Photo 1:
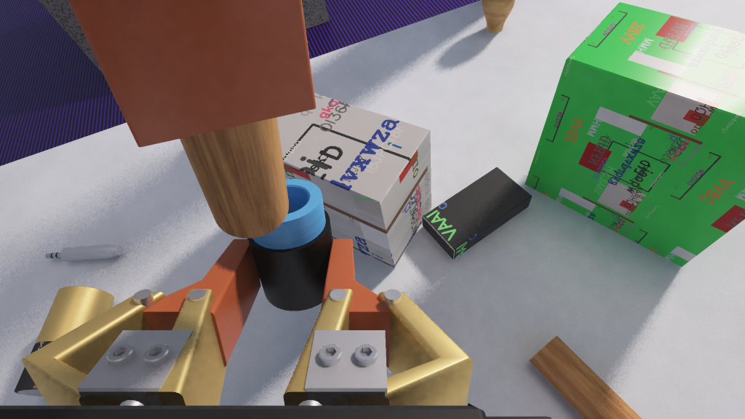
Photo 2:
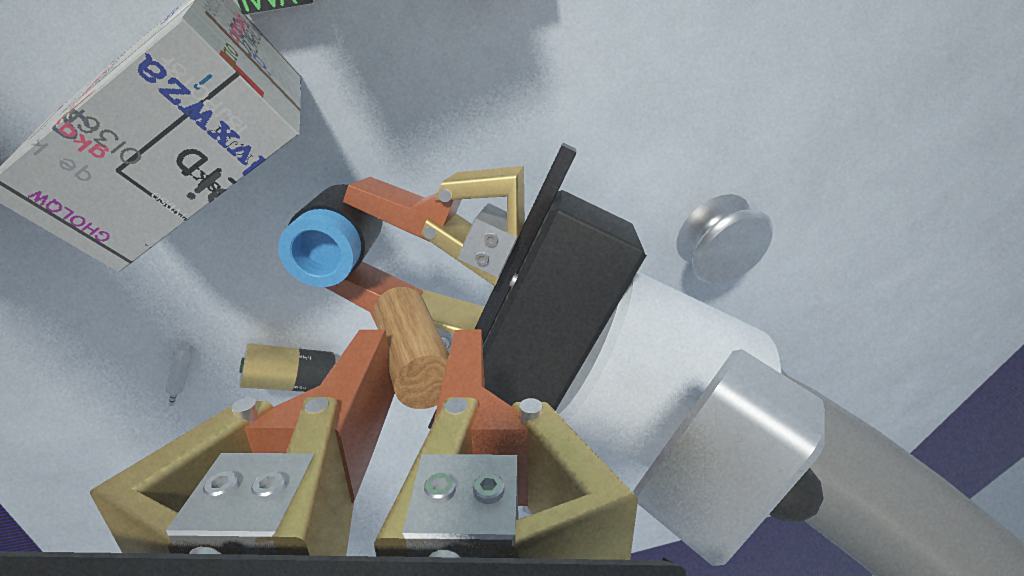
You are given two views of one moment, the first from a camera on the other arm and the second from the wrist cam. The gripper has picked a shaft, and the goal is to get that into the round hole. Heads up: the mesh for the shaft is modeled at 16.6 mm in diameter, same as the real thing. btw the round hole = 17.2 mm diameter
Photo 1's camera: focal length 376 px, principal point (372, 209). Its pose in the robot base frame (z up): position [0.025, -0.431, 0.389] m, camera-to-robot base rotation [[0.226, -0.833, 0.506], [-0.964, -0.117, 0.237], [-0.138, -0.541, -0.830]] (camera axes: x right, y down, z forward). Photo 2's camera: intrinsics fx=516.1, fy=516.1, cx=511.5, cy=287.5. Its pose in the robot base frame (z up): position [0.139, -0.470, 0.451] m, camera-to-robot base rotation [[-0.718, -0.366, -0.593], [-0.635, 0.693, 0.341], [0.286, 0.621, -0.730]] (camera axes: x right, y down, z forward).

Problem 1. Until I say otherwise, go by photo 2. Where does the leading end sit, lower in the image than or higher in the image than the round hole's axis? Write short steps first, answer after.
Leading end at (399, 309), round hole at (315, 254)
Gap along the axis ≈ 20.9 mm
Pushed straight in, it lands at (411, 282)
Its miss has a component of 28.3 px down in the image
Scale that way ≈ 2.58 px/mm
Offset = 28.3 / 2.58 = 11.0 mm
Final answer: Lower
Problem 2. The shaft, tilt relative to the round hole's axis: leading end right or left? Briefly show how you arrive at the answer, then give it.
Leading end at (399, 309)
30 mm back along its center line: (417, 358)
If it were straight, that would be at (378, 362)
The difference has a component of 37.8 px right
At about 3.64 px/mm, that's 37.8 / 3.64 = 10.4 mm
Its tail end leans asin(10.4 / 30) = 20° that way, so its leading end points left
Final answer: Left
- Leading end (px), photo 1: (251, 207)
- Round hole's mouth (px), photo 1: (283, 199)
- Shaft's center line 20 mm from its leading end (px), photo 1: (234, 143)
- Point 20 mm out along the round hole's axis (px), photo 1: (270, 144)
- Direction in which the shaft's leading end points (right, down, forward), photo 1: [-0.10, 0.58, 0.81]
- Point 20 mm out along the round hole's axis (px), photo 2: (294, 278)
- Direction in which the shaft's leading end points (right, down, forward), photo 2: [-0.35, -0.42, 0.84]
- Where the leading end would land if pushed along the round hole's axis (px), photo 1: (270, 272)
